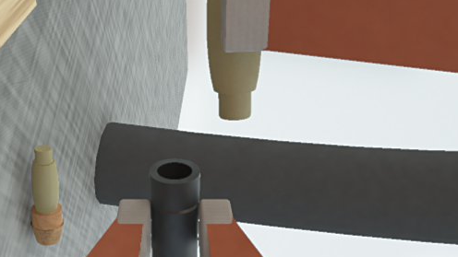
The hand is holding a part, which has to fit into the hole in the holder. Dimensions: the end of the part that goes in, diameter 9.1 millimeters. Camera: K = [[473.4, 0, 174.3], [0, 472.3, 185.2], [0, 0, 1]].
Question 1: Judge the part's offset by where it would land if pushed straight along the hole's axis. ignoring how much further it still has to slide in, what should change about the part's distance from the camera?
make it closer
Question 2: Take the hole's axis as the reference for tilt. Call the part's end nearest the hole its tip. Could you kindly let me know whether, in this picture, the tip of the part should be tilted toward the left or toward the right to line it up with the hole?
The tip should be tilted toward the left.
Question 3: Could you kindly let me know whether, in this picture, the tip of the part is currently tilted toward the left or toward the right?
The tip is tilted toward the right.
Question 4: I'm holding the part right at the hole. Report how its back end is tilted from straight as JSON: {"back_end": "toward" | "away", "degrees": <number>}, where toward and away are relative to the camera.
{"back_end": "away", "degrees": 7.8}
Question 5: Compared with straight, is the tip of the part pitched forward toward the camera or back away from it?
The tip is pitched forward toward the camera.
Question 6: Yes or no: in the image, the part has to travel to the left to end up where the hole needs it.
Yes
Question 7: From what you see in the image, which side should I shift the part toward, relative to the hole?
The left
